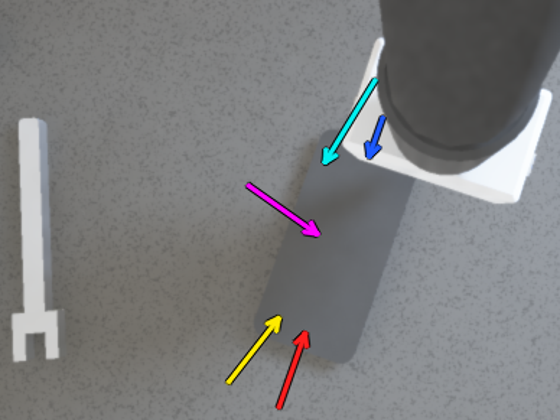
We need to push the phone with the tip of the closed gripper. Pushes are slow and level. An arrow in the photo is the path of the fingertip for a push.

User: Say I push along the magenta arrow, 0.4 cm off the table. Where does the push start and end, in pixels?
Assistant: From (248, 185) to (317, 233)

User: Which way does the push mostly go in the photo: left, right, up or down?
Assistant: right

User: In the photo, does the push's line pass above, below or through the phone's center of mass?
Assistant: Through it

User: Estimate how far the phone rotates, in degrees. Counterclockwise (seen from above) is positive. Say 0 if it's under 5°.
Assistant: 0
